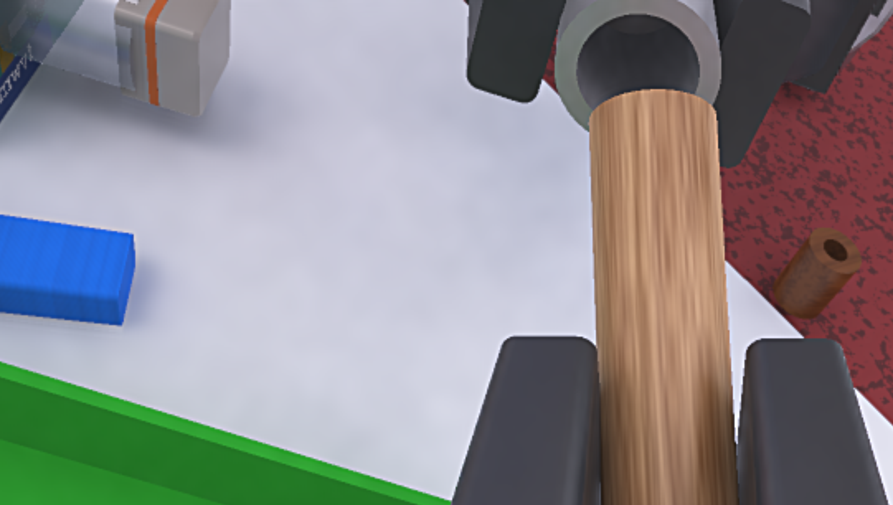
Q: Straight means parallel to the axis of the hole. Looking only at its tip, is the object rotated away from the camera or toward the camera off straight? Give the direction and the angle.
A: Toward the camera, 32°
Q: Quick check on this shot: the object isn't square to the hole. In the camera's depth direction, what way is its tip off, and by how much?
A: Toward the camera, 32°
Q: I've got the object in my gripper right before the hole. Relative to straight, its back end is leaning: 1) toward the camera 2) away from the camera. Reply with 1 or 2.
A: 2
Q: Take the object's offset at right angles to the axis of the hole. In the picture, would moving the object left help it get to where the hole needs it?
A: Yes
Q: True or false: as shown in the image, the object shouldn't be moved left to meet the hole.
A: False
